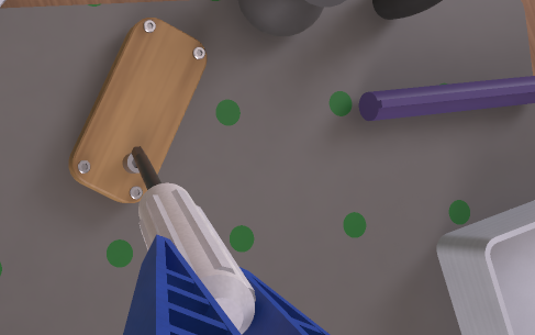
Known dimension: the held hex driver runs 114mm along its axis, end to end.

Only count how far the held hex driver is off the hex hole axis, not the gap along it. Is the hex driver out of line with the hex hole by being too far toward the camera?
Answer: Yes
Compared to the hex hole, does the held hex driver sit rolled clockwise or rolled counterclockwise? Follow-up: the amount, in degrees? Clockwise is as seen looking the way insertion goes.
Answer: counterclockwise, 5 degrees
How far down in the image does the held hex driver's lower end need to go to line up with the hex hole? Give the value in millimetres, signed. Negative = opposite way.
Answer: 3.8
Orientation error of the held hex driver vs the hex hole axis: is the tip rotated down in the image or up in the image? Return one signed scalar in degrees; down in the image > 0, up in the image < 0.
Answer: -17
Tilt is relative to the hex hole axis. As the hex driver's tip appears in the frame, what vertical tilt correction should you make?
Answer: Tip tilted down
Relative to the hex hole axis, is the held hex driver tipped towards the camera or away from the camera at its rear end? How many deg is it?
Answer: towards, 14 degrees
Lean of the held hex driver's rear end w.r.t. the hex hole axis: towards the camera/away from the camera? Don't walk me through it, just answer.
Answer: towards
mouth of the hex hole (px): [137, 162]
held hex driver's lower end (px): [137, 151]
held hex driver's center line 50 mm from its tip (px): [160, 199]
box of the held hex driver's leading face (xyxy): [131, 146, 143, 157]
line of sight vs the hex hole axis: 18 degrees
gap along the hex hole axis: 25.9 mm
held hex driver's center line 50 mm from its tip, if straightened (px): [194, 138]
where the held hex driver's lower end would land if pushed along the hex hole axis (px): [116, 156]
